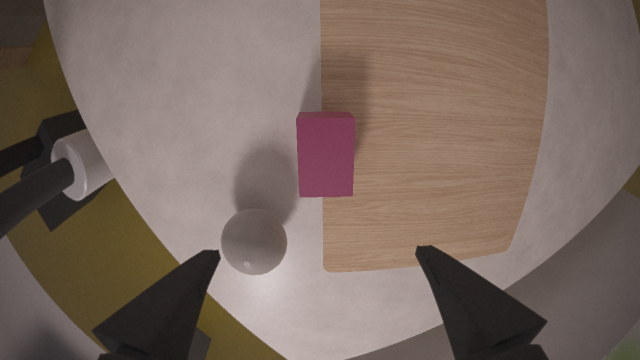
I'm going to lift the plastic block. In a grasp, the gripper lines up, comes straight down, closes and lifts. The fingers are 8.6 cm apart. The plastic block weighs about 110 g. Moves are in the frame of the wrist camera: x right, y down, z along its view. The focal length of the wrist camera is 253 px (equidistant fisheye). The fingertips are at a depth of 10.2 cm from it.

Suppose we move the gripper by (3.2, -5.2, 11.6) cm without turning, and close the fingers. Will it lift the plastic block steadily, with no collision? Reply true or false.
false

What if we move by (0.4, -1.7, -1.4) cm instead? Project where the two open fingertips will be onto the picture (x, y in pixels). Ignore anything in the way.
(213, 222) and (438, 217)

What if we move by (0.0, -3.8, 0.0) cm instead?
(217, 167) and (417, 164)

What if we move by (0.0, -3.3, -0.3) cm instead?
(214, 177) and (420, 173)

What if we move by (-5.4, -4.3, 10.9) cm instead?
(210, 167) and (306, 165)
